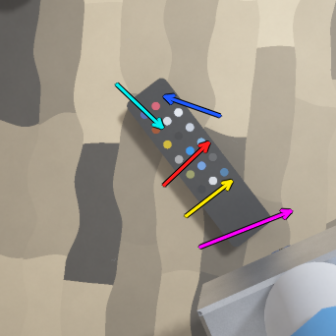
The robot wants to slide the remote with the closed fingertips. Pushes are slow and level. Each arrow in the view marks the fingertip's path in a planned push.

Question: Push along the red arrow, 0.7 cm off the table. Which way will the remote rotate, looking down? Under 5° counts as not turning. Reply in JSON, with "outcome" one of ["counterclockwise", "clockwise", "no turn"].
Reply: {"outcome": "clockwise"}
